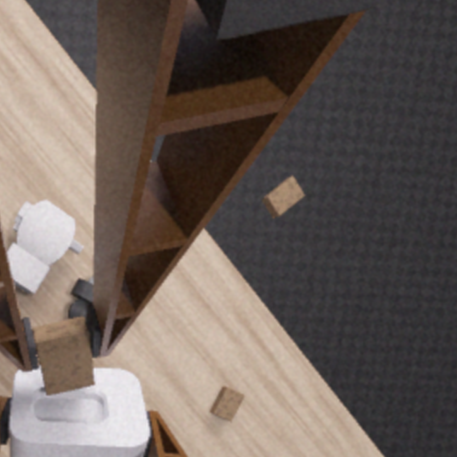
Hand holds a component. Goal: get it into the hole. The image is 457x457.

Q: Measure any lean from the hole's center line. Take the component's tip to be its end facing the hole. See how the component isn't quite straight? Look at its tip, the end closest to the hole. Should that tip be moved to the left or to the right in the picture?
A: Left
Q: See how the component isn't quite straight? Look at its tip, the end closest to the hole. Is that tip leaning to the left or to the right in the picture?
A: Right
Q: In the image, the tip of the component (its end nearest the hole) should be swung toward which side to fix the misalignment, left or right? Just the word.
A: left
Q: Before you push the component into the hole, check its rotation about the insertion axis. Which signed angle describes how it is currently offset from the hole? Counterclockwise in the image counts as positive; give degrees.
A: +10°
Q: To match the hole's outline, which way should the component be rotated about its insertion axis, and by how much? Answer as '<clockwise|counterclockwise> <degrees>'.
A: clockwise 10
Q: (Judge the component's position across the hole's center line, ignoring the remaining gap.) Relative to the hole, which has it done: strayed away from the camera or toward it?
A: away
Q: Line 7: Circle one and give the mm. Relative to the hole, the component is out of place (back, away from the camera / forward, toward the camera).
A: Back, away from the camera, 7.0 mm
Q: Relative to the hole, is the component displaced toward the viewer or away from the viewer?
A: Away from the viewer
